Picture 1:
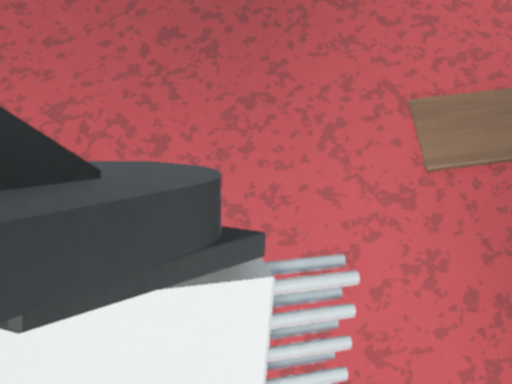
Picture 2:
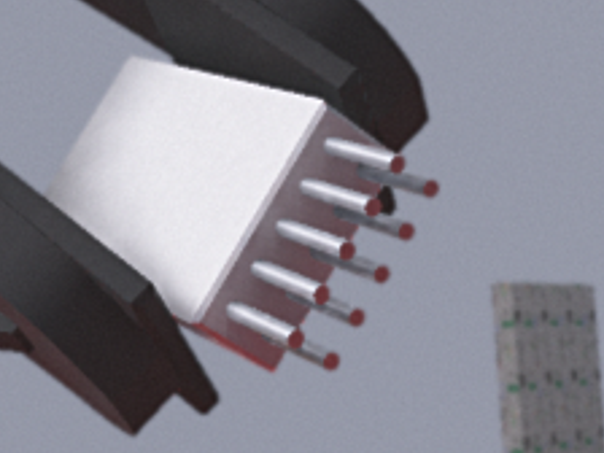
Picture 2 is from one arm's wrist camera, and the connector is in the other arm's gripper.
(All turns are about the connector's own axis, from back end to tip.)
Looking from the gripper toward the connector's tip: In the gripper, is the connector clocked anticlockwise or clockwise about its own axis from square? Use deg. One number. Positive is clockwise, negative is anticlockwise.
+14
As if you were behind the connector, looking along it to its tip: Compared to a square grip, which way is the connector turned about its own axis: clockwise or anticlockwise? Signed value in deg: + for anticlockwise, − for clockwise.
-14
